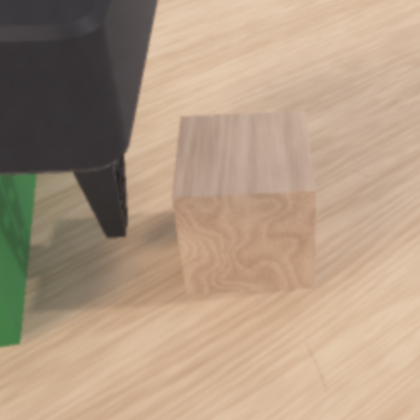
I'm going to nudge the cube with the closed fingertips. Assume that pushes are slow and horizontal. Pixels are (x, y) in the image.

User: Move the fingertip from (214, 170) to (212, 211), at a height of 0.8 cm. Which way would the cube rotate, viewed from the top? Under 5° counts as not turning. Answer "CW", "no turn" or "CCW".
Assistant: CCW
